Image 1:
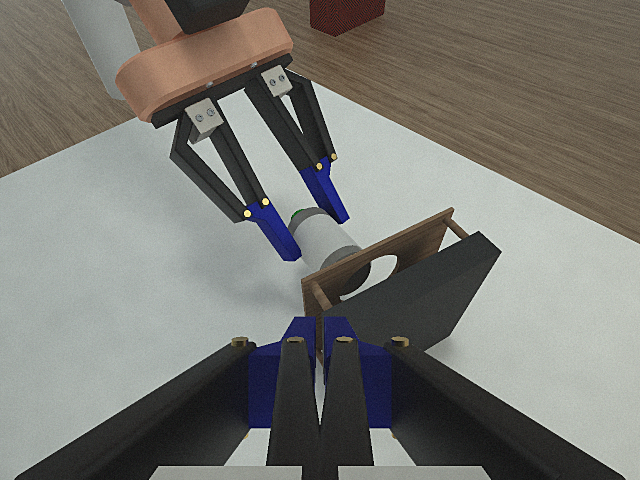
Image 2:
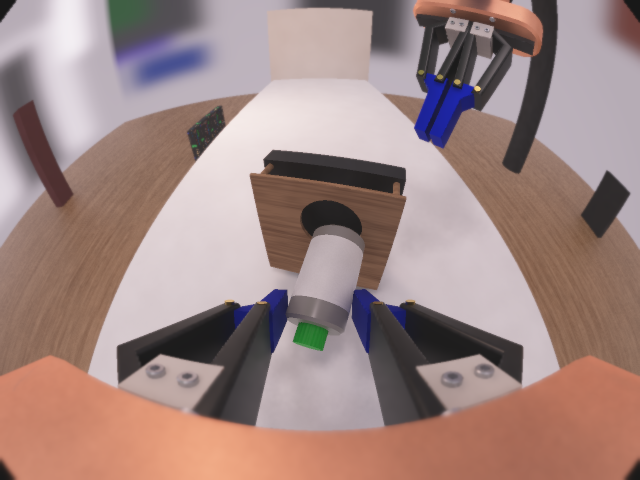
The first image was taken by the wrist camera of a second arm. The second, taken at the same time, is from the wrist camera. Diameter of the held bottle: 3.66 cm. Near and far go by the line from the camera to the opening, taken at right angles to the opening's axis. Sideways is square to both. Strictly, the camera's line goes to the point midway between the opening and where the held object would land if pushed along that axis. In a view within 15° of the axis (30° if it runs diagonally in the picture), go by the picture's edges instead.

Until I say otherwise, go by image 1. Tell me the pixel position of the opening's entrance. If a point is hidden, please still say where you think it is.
[367, 277]

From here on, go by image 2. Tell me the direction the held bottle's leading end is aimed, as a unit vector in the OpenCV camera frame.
[0.27, -0.82, 0.50]

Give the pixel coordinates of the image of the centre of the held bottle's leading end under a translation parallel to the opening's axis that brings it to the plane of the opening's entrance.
[341, 231]

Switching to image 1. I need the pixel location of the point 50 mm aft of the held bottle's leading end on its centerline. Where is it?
[315, 235]

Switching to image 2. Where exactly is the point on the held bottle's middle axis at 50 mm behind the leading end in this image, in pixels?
[319, 307]

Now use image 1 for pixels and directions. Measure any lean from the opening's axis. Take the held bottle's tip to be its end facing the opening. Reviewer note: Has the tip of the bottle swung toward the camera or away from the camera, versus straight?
The tip has swung 11° toward the camera.

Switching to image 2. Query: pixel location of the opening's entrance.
[330, 226]

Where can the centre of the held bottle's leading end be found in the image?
[339, 239]

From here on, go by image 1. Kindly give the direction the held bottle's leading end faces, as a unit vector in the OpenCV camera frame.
[0.46, 0.54, -0.70]

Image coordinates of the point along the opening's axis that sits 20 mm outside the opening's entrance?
[351, 255]

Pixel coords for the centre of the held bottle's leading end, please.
[349, 276]

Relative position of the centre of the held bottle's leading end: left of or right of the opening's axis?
left

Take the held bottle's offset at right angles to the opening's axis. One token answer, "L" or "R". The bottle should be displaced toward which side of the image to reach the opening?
R

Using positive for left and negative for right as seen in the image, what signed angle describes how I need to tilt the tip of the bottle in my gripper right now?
3°

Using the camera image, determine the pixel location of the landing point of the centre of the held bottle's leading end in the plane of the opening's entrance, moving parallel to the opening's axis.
[356, 285]

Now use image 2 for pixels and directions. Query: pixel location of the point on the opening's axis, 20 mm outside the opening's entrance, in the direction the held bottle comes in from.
[323, 246]
